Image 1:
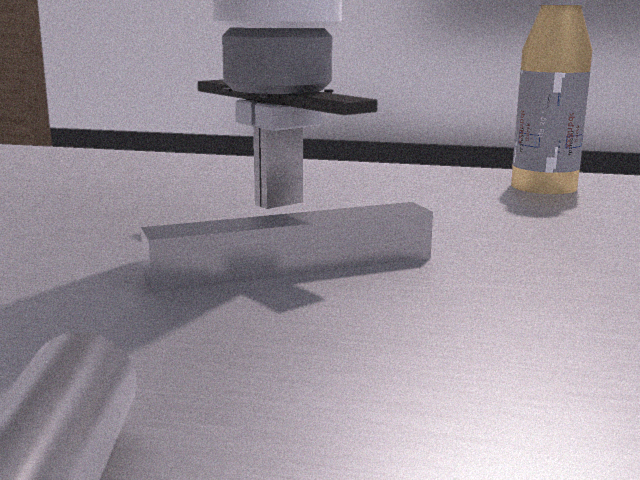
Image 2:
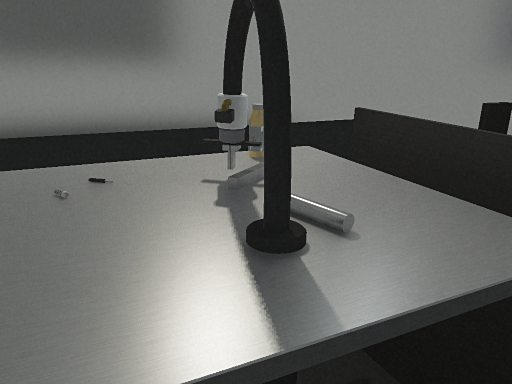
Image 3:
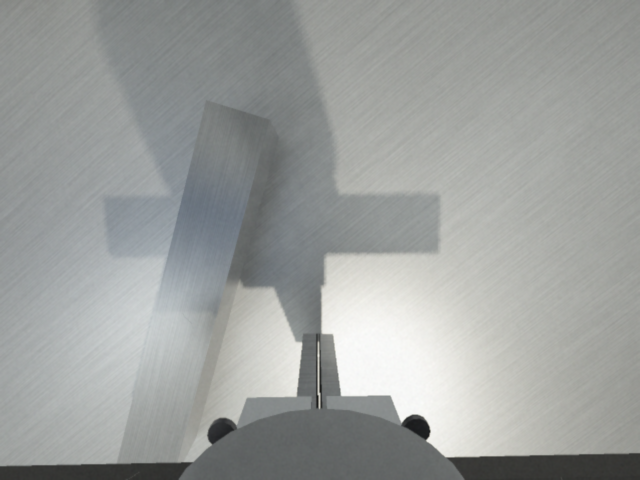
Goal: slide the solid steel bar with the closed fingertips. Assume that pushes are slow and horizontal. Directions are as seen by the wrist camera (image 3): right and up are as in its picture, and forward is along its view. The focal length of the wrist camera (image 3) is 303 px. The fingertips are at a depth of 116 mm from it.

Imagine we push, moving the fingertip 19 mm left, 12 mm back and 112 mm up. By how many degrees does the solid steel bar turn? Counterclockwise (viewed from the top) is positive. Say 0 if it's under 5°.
0

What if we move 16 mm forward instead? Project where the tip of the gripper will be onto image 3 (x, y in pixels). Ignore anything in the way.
(318, 348)
